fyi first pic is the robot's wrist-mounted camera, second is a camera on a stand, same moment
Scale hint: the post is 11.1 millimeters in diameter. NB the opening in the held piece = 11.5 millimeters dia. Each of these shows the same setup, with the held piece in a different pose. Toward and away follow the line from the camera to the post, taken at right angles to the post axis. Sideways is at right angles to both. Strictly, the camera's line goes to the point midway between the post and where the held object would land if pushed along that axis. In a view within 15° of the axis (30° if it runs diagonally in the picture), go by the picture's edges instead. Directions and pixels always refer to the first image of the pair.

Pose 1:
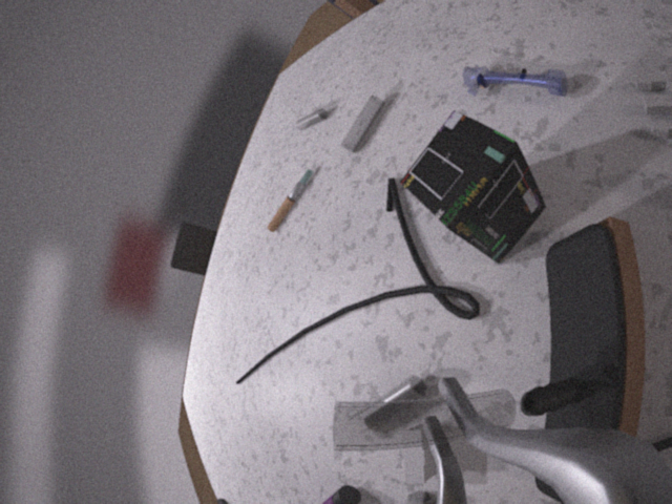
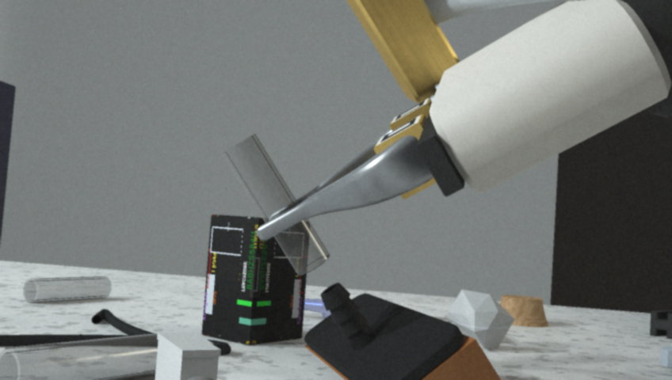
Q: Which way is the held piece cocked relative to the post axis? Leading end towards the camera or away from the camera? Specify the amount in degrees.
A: away, 1 degree
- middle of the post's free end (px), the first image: (527, 404)
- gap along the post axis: 11.1 mm

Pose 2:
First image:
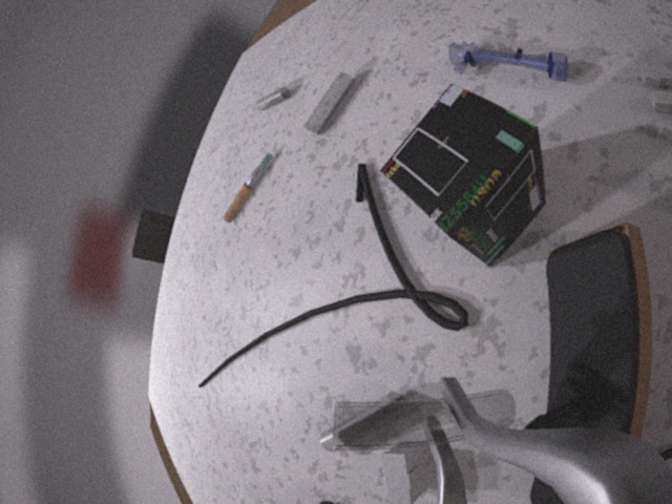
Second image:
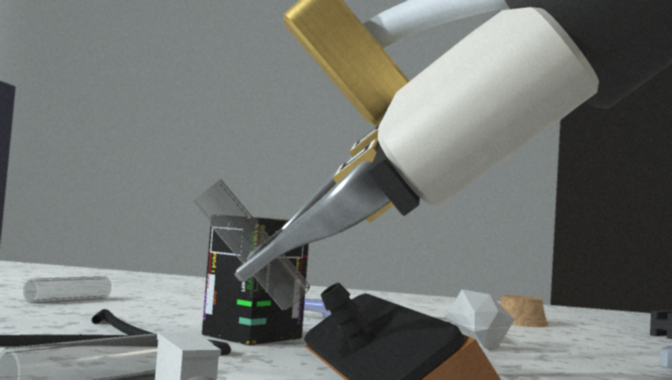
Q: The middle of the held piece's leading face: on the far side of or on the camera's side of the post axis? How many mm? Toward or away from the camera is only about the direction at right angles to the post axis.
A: far side, 6.2 mm
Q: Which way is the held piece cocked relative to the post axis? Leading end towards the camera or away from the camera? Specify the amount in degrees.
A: towards, 4 degrees
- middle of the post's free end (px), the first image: (532, 436)
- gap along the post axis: 3.1 mm

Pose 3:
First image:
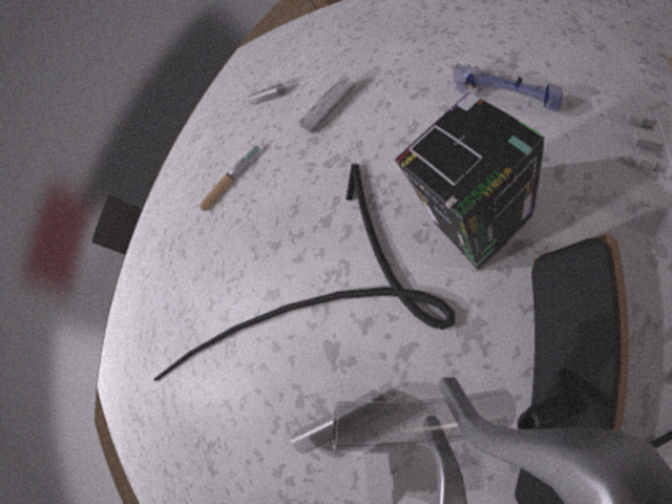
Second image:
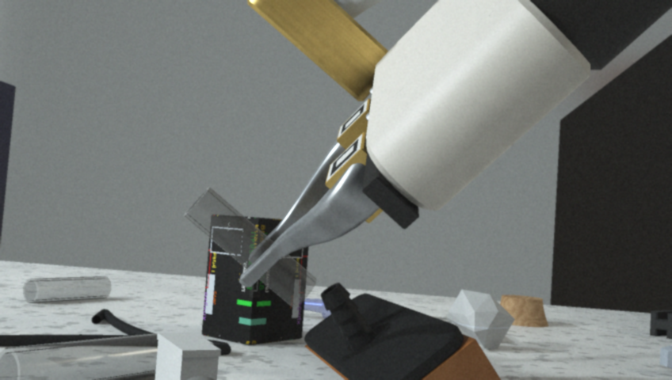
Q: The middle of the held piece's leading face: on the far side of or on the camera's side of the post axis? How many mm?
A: far side, 5.1 mm
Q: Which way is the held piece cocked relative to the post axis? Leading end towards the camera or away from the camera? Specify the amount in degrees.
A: towards, 15 degrees
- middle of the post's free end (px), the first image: (527, 424)
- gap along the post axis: 3.6 mm

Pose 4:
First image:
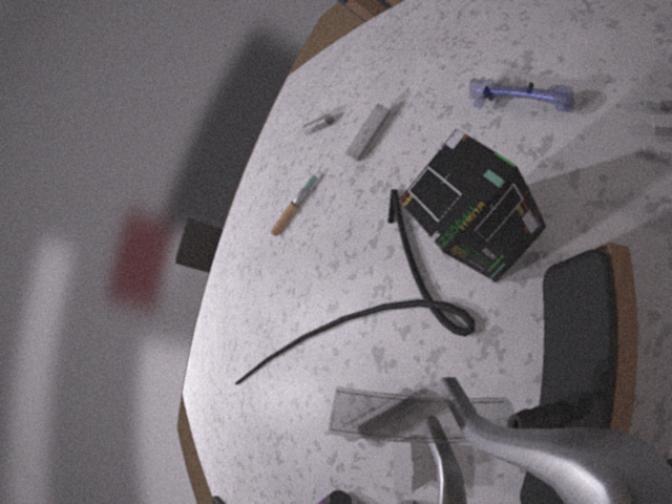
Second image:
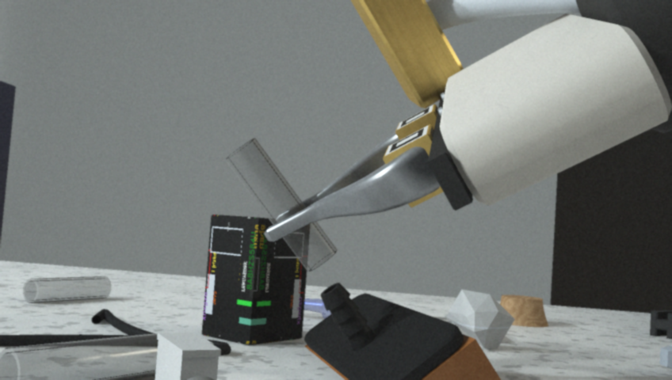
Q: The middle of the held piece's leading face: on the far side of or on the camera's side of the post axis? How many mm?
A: camera's side, 6.0 mm
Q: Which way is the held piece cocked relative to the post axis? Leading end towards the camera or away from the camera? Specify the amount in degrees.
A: towards, 1 degree
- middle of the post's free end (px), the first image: (513, 425)
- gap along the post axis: 9.4 mm

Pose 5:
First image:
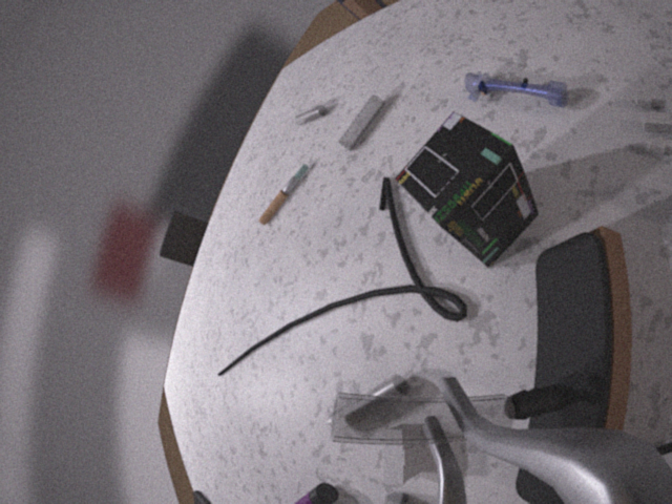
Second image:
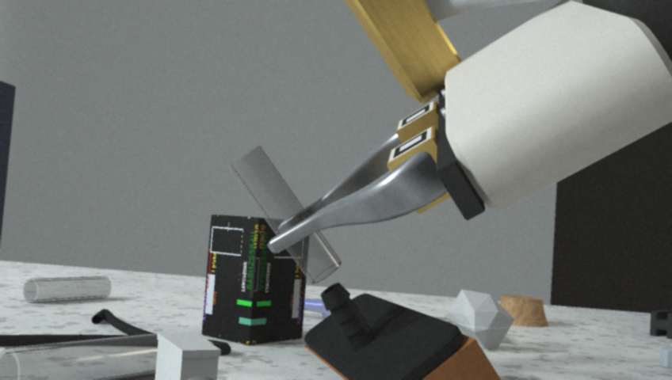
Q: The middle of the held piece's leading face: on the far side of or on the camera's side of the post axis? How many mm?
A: camera's side, 1.5 mm
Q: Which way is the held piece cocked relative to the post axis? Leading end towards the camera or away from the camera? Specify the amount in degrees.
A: towards, 2 degrees
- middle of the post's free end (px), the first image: (511, 407)
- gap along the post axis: 6.2 mm

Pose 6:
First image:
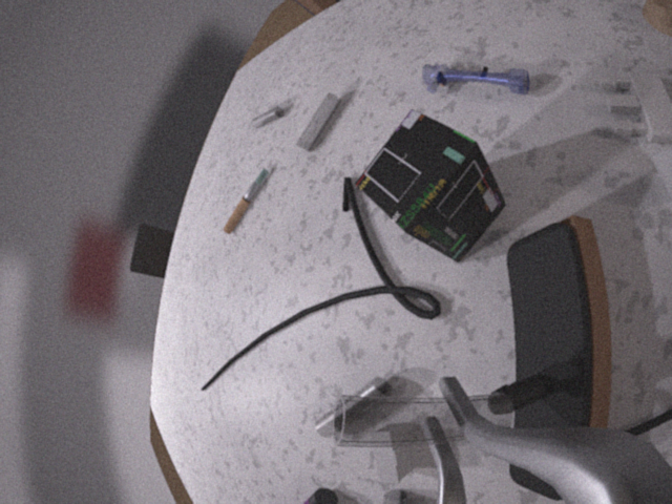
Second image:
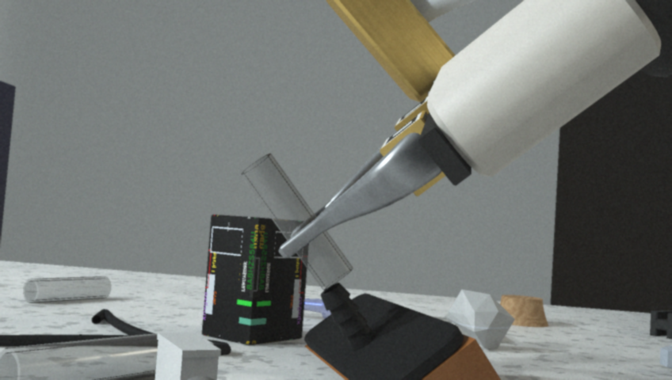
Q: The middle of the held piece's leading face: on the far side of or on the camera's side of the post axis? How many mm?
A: camera's side, 3.0 mm
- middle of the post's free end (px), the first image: (495, 403)
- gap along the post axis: 1.8 mm
